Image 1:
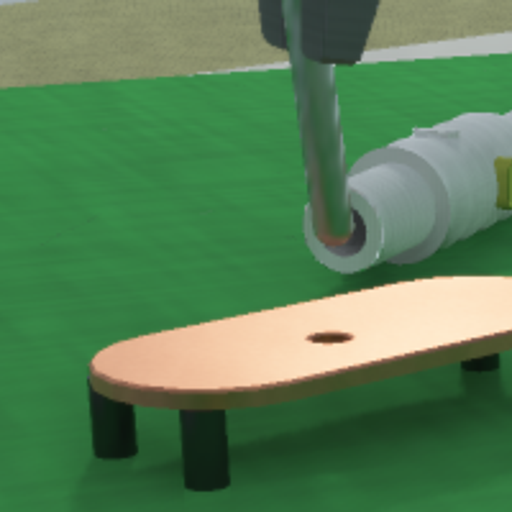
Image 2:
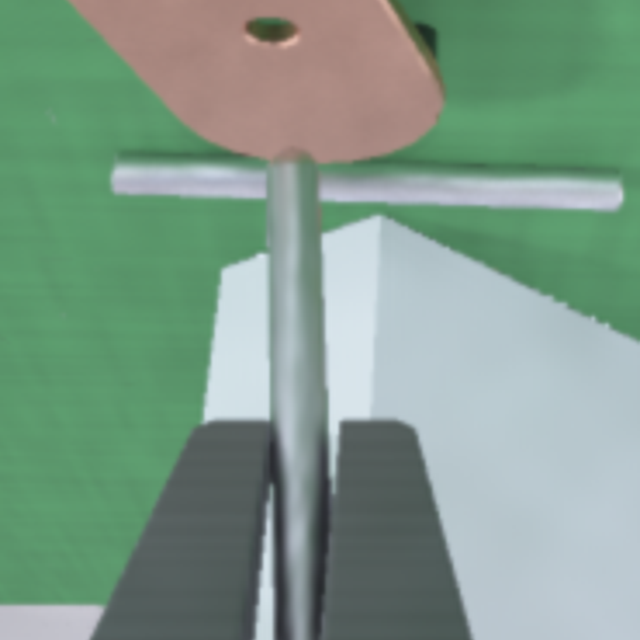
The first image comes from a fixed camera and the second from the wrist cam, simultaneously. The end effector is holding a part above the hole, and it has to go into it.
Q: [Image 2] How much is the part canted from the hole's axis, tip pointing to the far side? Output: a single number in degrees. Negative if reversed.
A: -6
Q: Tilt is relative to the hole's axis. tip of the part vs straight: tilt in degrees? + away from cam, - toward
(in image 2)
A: -6°
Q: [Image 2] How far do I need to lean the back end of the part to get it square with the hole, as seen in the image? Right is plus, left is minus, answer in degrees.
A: -7°
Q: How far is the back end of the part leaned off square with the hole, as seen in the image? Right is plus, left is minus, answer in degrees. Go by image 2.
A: 7°
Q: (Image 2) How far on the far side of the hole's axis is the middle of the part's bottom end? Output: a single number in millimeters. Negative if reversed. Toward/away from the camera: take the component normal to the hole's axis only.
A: -0.5
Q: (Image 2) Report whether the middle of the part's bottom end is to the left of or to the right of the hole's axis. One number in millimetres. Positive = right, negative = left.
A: 3.1
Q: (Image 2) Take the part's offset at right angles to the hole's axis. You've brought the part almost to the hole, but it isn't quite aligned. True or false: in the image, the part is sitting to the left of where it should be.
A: False
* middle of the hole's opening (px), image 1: (330, 337)
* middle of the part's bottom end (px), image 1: (335, 244)
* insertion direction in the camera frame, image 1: [-0.01, 0.93, 0.36]
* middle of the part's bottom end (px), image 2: (292, 148)
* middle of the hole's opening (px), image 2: (271, 32)
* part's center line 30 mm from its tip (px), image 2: (302, 545)
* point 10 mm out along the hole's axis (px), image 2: (259, 132)
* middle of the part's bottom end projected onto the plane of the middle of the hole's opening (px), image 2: (303, 32)
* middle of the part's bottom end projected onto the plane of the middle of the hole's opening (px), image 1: (340, 343)
